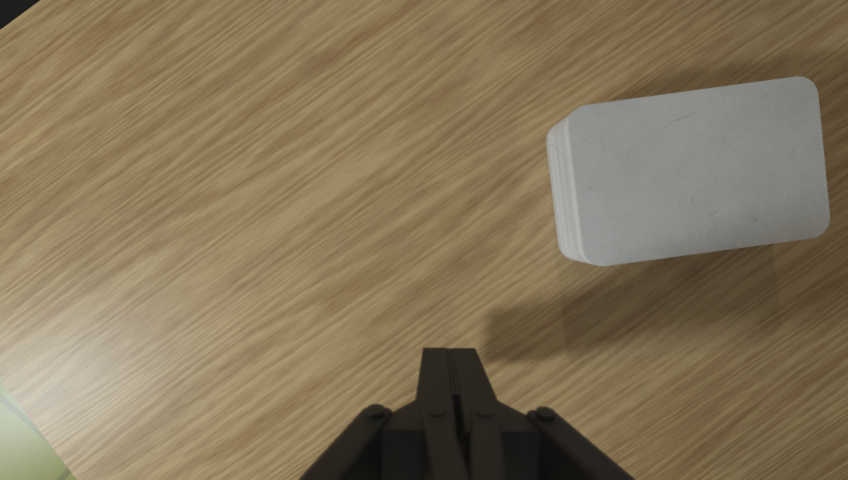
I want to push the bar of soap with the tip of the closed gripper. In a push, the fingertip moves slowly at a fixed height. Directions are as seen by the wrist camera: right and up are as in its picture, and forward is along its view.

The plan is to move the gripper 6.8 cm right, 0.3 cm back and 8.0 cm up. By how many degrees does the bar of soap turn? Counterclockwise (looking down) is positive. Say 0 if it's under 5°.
-23

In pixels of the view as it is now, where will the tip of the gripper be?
[643, 148]

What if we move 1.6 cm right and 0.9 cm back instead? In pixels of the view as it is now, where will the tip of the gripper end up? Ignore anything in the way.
[496, 380]
